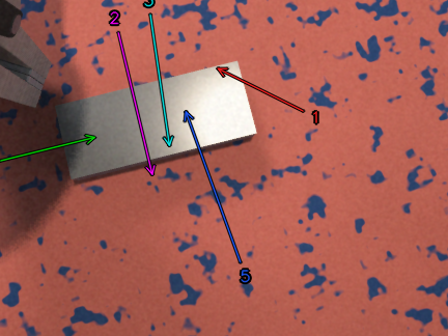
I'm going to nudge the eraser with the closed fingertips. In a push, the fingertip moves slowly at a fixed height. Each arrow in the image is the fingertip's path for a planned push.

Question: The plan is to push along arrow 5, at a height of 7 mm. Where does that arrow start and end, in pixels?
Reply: From (240, 262) to (185, 111)

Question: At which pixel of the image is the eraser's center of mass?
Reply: (156, 121)

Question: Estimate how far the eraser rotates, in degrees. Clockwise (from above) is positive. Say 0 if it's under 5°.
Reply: -37
